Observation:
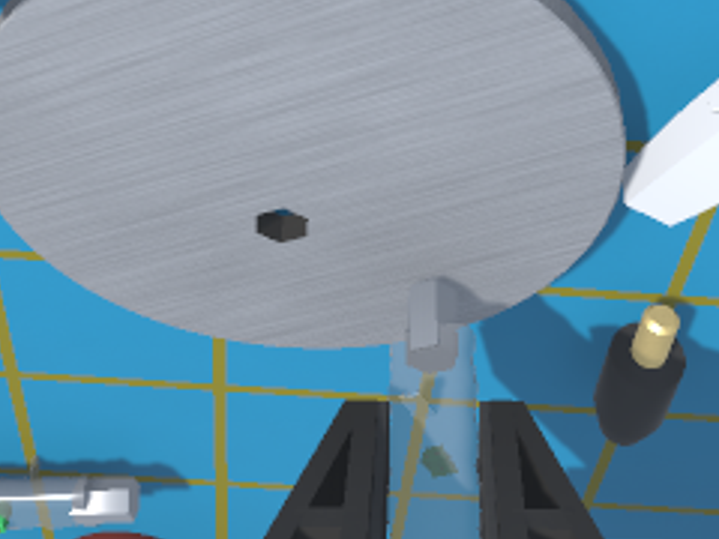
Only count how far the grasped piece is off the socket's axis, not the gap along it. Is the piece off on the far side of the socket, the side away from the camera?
Yes
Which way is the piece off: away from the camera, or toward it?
away
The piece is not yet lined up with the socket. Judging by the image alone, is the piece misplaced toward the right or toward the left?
Toward the right
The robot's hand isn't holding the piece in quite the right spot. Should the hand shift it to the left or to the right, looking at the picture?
It should shift it to the left.
